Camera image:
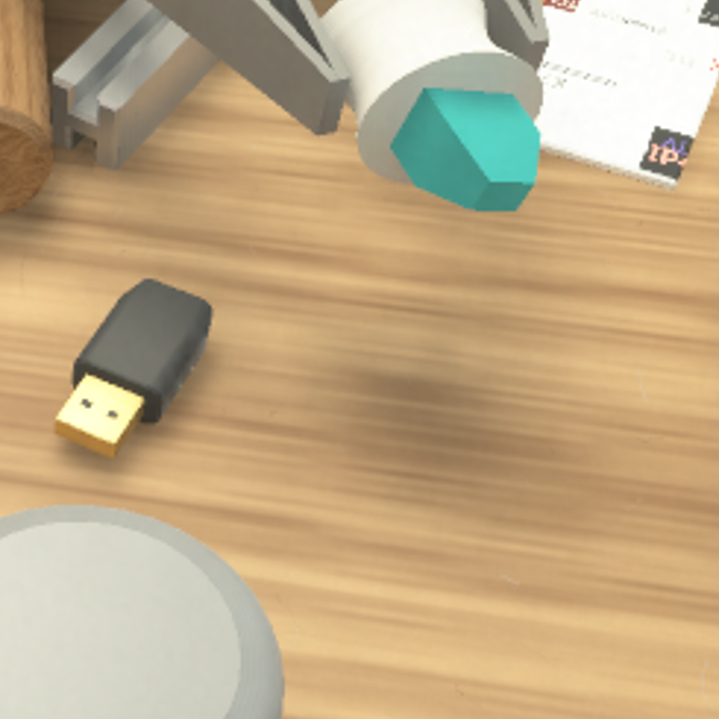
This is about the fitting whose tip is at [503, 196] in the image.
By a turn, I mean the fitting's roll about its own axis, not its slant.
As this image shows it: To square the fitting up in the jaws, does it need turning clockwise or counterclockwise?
Counterclockwise

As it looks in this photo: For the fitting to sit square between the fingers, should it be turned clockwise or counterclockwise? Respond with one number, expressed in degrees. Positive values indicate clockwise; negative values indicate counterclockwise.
-16.0

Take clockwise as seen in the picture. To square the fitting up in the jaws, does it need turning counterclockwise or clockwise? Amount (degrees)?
16.0° counterclockwise

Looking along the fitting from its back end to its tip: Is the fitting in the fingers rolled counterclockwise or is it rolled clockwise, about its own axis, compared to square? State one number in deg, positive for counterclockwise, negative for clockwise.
16.0
